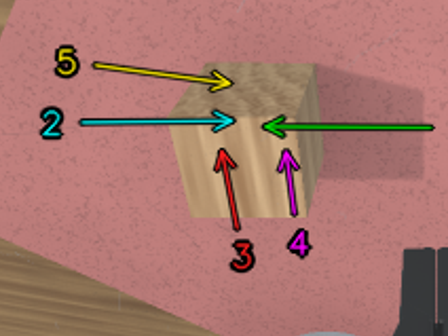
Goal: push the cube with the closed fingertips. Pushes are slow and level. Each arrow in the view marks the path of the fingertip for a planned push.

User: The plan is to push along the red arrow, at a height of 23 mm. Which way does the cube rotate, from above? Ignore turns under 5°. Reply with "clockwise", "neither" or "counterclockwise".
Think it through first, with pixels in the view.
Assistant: The push goes from (237, 228) to (222, 151).
In the view, it goes mostly up.
The center of mass is at (255, 137). Projected to the push's height, it's at (252, 144).
The push's line passes left of the center of mass.
Pushing up, left of the center of mass, turns it clockwise.
Answer: clockwise
